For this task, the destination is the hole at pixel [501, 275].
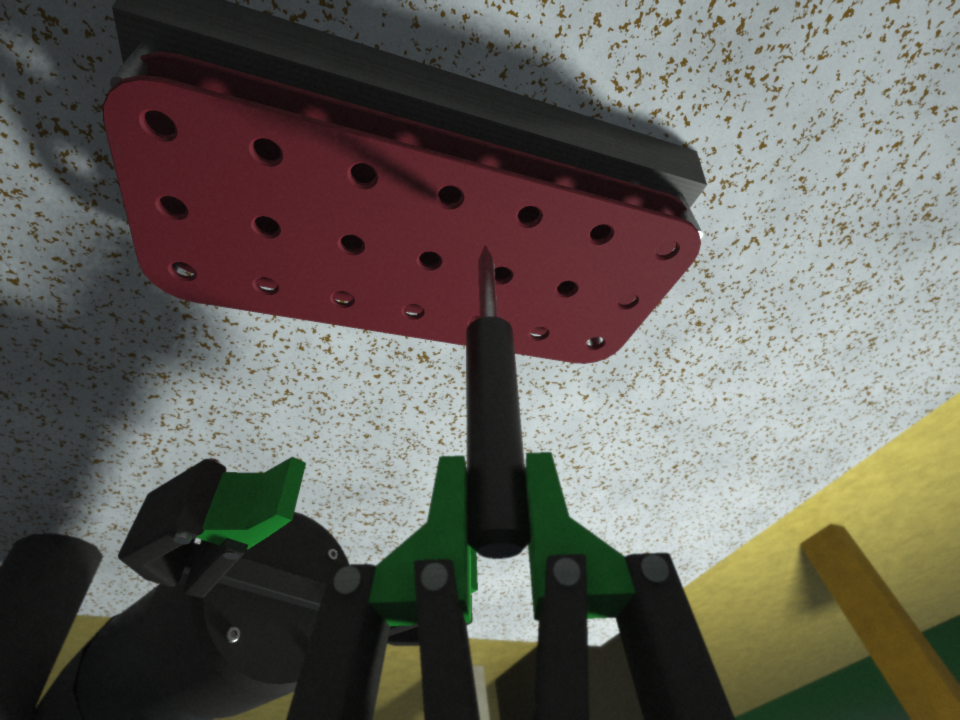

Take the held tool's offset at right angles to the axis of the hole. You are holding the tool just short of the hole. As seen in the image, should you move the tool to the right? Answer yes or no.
Yes
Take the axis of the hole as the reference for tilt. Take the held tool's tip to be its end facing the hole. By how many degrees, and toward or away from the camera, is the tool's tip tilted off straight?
3 degrees, away from the camera.
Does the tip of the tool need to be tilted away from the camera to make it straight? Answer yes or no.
no
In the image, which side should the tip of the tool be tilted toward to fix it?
Left
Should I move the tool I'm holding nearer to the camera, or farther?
I should move it farther.
